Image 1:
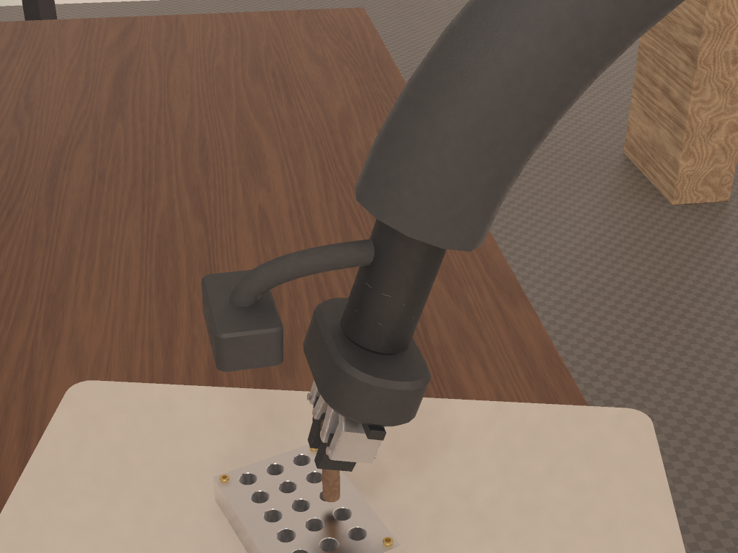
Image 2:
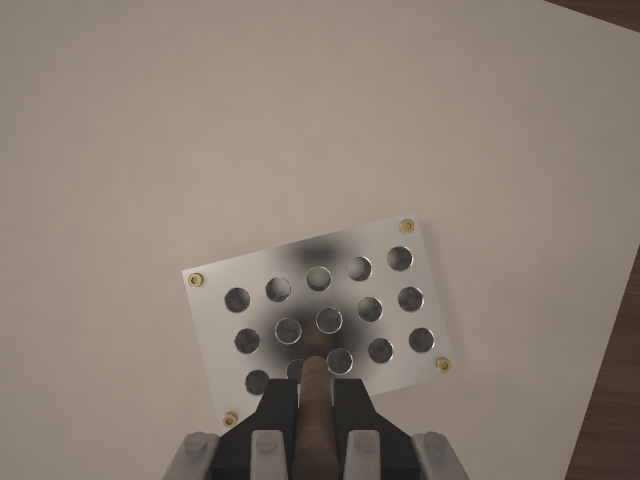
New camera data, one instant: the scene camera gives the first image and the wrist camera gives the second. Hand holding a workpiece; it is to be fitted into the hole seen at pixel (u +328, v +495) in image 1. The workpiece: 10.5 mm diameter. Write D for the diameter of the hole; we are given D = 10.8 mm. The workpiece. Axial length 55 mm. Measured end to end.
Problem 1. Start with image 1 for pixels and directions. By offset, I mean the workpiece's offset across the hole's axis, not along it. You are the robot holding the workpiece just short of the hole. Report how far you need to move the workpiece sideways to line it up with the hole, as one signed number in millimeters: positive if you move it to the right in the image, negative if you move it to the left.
-1.9 mm

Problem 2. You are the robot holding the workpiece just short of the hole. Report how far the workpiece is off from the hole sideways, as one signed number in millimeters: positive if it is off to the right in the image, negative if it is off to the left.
+1.9 mm

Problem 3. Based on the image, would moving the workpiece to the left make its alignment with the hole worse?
No

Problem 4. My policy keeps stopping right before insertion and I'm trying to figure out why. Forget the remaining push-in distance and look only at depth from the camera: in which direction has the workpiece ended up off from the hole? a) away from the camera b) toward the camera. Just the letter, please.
b
